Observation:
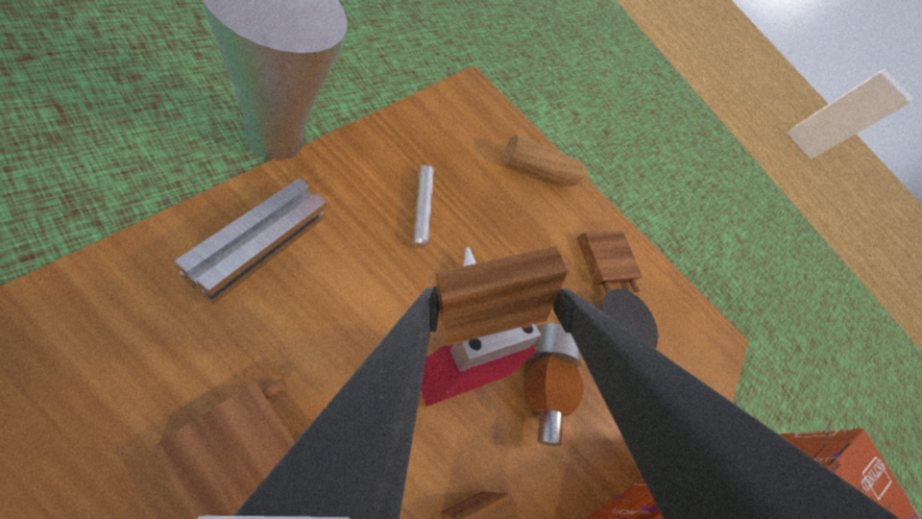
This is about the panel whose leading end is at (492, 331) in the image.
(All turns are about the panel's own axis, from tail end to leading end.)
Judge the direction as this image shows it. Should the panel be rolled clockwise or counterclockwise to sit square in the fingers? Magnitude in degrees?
clockwise, 15°
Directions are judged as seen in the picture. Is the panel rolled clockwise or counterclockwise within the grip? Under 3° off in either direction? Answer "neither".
counterclockwise
